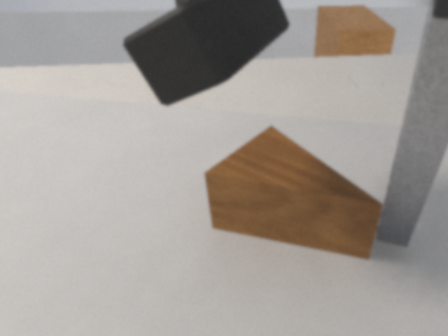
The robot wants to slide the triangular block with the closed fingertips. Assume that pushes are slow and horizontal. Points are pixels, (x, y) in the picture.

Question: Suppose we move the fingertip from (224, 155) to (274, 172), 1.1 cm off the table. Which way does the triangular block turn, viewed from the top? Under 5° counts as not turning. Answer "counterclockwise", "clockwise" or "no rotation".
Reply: clockwise
